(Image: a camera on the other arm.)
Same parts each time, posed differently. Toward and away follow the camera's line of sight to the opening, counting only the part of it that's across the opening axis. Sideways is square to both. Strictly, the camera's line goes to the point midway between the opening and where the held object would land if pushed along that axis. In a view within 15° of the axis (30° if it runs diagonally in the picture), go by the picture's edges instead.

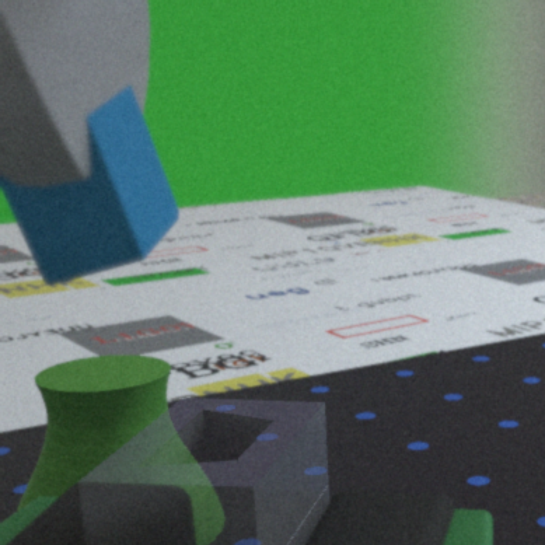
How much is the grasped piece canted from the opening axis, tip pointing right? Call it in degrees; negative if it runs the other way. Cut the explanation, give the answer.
+15
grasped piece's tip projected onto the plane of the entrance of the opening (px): [143, 458]
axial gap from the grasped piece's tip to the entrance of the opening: 13 mm

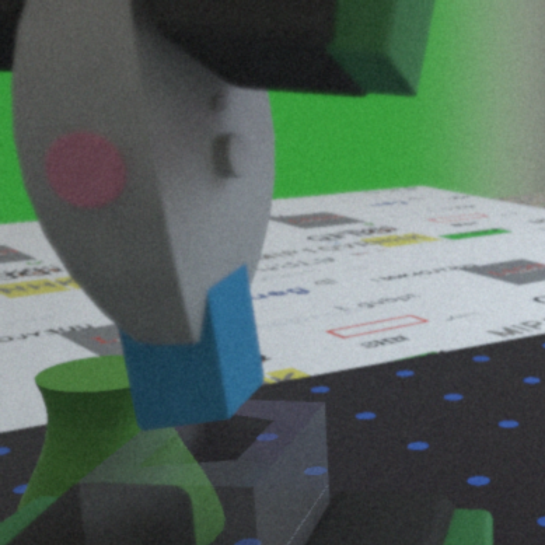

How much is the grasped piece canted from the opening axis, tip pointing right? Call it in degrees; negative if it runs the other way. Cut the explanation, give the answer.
+5
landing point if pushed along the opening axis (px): [213, 437]
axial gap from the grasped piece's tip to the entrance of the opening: 3 mm

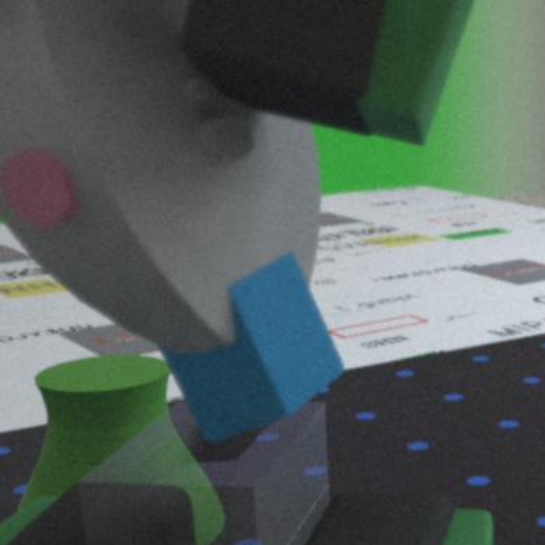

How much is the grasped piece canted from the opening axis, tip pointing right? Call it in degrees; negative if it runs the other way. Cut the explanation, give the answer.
+20
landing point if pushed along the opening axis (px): [289, 457]
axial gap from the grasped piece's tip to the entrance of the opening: 4 mm

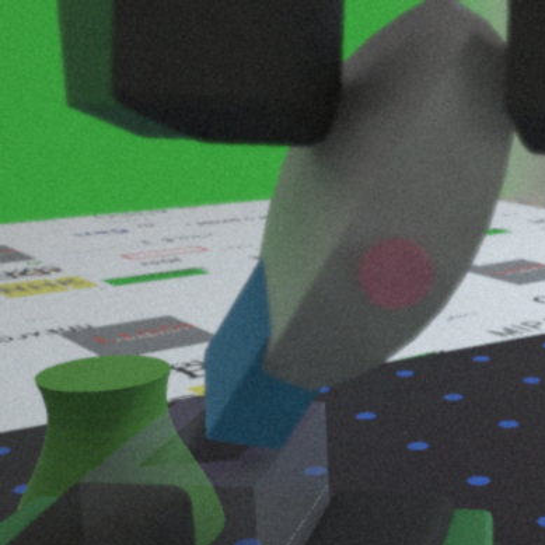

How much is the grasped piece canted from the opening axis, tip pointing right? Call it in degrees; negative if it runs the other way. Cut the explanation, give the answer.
-30
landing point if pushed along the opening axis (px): [242, 442]
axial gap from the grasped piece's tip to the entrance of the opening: 2 mm

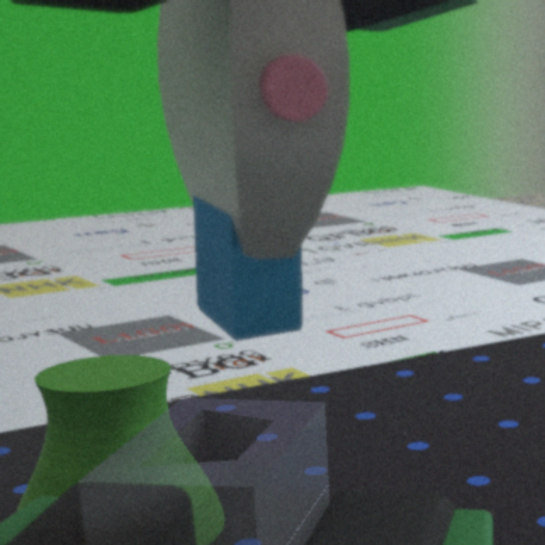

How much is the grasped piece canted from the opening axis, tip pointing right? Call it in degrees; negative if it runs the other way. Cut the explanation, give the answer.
-2
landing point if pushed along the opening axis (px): [257, 403]
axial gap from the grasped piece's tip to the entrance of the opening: 6 mm

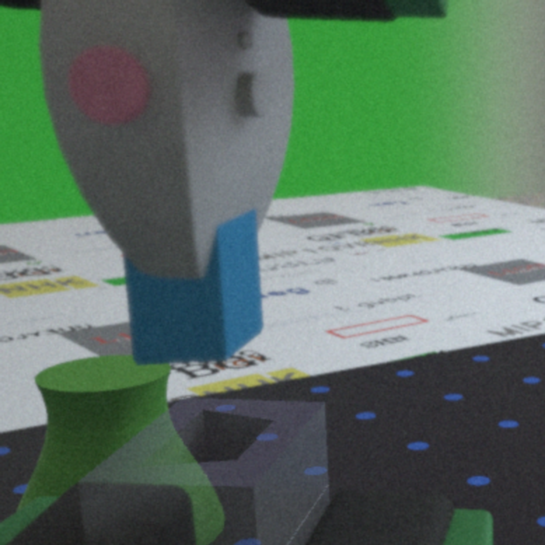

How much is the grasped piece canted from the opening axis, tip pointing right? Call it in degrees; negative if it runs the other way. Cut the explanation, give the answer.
0
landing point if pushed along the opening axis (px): [214, 437]
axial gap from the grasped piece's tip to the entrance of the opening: 6 mm
